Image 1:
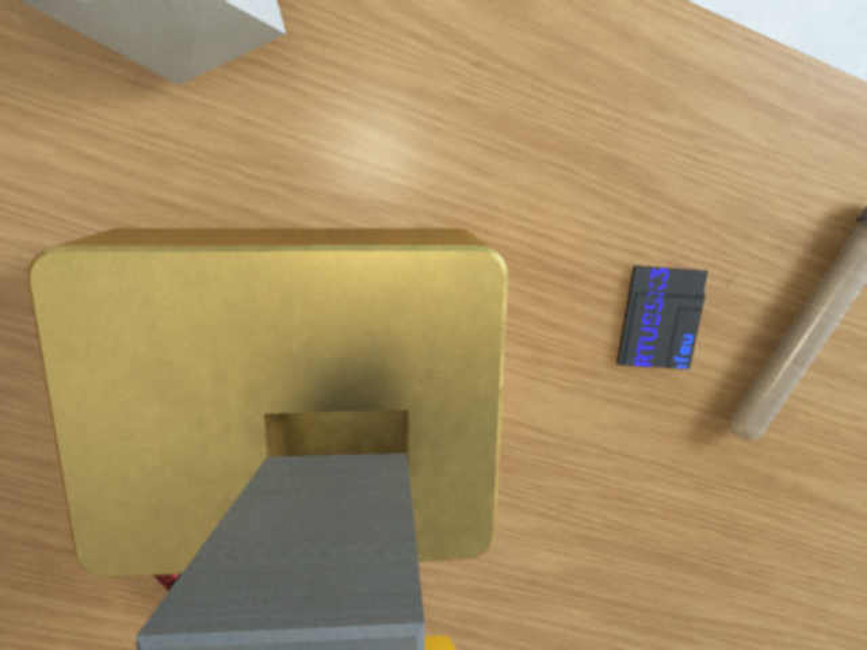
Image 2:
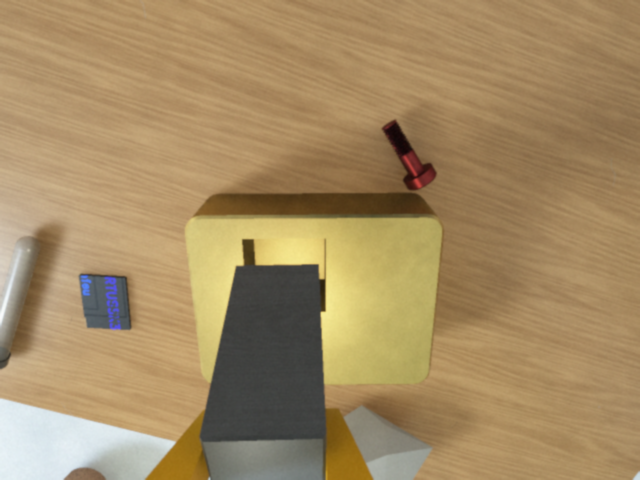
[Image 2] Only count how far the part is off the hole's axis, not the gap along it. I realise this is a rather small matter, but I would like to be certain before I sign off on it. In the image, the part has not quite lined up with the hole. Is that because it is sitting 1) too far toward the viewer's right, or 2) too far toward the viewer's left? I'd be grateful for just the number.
2
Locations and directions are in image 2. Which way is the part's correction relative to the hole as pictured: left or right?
Right
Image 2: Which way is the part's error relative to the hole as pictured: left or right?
Left
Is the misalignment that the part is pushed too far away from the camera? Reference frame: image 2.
No
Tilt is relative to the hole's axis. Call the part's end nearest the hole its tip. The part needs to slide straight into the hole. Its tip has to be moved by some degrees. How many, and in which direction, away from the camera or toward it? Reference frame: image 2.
12 degrees, away from the camera.
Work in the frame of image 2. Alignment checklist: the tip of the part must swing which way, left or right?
right
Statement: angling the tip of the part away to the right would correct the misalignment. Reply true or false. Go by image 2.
true
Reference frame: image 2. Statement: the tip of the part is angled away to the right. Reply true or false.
false
